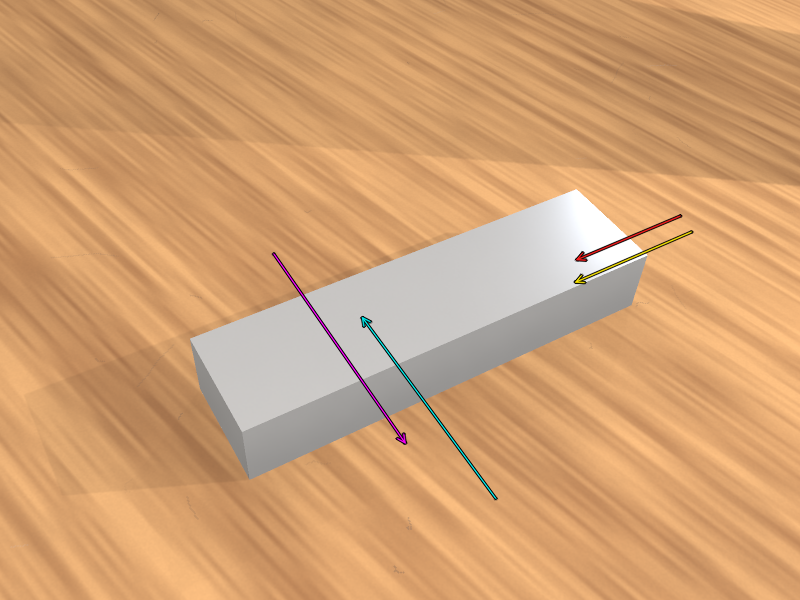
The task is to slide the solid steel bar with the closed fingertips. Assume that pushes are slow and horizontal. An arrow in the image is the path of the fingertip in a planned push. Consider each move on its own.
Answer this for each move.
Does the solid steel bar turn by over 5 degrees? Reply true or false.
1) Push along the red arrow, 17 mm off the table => false
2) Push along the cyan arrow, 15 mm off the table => true
